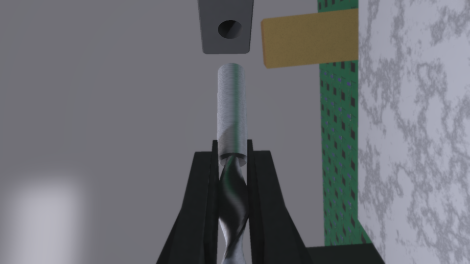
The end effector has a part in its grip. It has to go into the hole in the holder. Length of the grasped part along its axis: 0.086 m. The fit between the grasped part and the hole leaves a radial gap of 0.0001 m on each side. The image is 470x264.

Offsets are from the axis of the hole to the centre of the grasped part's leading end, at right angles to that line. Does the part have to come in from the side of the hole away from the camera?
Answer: No

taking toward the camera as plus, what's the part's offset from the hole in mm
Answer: +2.4 mm

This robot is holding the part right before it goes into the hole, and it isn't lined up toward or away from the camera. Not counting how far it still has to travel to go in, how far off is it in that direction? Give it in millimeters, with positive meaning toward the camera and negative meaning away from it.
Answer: +2.4 mm

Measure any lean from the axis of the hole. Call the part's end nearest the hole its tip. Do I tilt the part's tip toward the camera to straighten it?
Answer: Yes.

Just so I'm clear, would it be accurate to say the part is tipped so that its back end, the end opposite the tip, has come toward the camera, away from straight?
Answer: Yes
